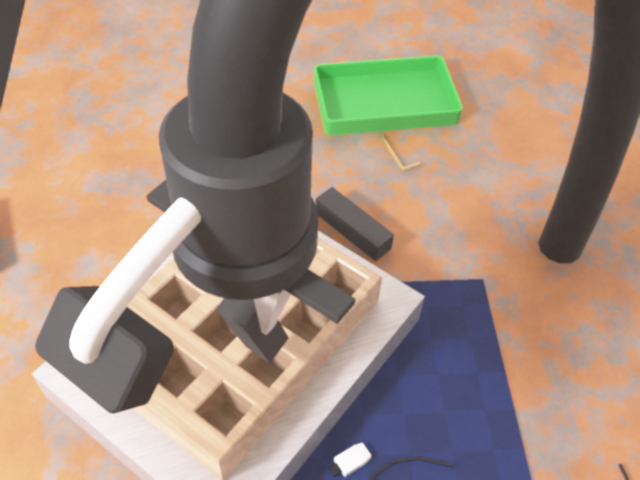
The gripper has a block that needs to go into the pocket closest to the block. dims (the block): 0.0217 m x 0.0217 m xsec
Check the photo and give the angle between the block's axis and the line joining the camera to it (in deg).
20°
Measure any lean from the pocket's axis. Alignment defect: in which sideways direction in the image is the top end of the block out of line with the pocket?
Left
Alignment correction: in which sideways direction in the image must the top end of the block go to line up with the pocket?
Right
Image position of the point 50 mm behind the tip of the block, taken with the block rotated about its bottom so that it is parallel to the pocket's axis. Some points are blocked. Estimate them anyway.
x=264, y=302
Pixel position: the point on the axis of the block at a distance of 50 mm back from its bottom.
x=251, y=319
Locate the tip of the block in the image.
x=267, y=342
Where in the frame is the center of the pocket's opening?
x=266, y=361
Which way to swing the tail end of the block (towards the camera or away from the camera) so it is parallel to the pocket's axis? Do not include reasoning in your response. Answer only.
Away
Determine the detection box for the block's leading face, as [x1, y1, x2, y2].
[245, 321, 289, 364]
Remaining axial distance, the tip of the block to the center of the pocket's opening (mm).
24 mm
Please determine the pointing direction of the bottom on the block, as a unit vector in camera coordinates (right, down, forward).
[0.13, 0.41, 0.90]
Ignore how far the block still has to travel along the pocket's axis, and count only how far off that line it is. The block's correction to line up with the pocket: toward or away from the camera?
Toward
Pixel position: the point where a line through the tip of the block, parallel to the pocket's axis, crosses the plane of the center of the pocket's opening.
x=268, y=359
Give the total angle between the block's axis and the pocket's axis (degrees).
16°
